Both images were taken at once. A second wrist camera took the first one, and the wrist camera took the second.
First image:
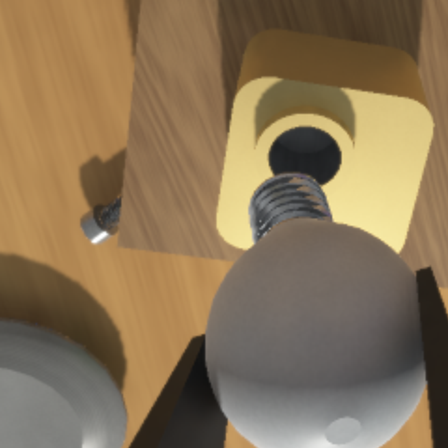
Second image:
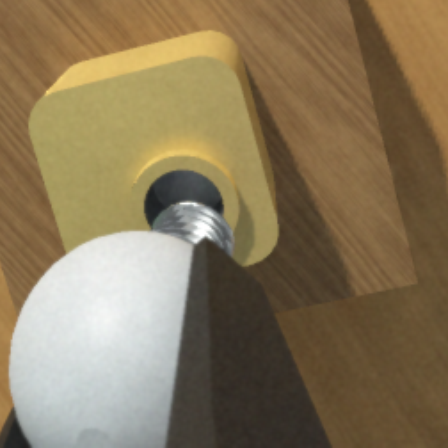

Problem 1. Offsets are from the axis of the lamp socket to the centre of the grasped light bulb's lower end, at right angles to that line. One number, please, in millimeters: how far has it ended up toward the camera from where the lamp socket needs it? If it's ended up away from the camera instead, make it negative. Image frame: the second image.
+1.8 mm
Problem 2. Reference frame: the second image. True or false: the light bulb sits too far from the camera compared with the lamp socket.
False
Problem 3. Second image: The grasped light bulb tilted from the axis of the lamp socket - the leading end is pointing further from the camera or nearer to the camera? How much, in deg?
5 deg nearer
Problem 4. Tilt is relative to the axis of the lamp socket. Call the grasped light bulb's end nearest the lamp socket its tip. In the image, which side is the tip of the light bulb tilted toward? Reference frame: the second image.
Right
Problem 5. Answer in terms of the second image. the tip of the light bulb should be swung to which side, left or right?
left
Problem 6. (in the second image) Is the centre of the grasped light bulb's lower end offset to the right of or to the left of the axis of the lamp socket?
right
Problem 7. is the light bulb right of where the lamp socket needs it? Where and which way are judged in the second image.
yes
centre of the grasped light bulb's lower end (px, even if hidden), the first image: (287, 203)
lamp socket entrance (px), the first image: (305, 158)
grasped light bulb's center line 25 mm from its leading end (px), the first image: (306, 281)
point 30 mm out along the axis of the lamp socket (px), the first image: (303, 236)
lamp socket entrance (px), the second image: (183, 208)
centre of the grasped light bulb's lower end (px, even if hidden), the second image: (193, 239)
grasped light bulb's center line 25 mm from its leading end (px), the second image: (160, 309)
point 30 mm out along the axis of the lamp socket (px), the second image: (171, 270)
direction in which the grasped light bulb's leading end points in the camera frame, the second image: [0.25, -0.23, 0.94]
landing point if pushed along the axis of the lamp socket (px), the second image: (199, 203)
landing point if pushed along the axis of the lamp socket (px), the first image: (289, 157)
